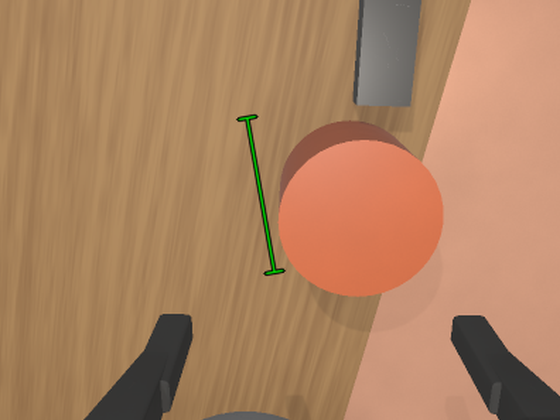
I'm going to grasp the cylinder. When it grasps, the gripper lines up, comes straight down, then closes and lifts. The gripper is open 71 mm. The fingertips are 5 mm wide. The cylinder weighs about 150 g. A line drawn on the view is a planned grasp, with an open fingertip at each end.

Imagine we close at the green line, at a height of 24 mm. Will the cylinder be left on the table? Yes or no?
Yes
